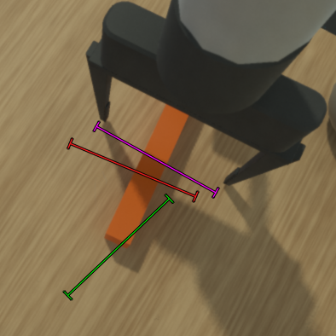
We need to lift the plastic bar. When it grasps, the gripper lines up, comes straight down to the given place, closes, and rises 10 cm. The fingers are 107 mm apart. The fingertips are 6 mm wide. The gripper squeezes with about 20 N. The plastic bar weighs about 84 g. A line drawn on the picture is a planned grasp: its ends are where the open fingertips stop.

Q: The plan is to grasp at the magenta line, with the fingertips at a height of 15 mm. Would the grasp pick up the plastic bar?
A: Yes
